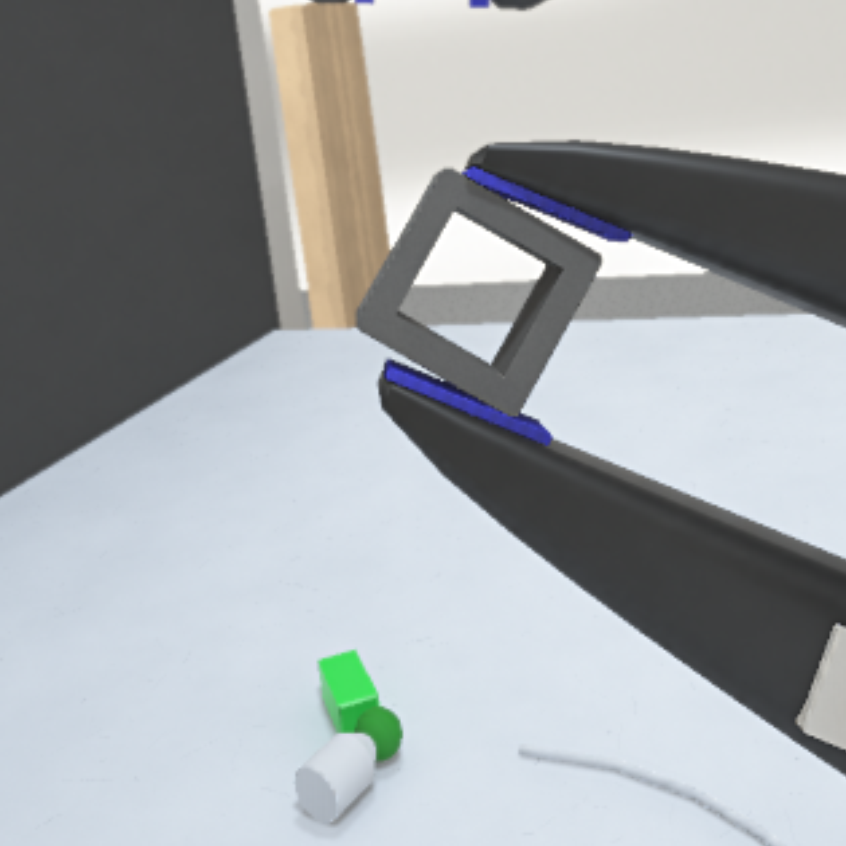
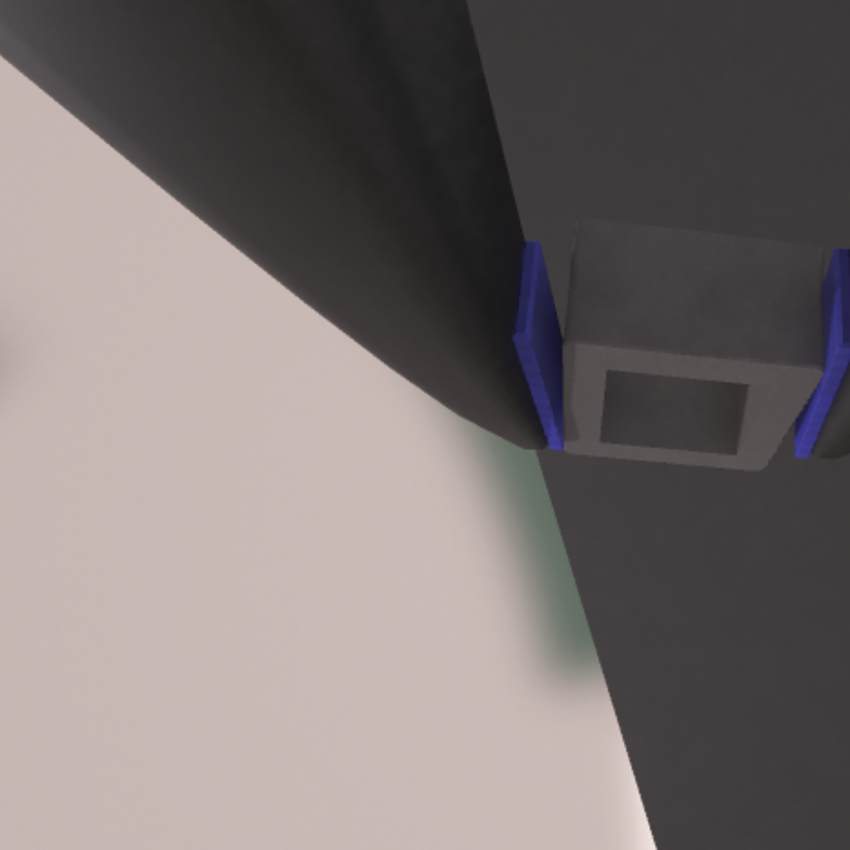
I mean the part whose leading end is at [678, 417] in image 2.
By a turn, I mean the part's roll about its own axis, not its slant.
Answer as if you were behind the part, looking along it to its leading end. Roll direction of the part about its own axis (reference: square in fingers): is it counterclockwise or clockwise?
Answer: Counterclockwise
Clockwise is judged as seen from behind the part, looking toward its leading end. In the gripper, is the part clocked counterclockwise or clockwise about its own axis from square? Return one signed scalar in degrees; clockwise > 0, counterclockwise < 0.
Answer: -7
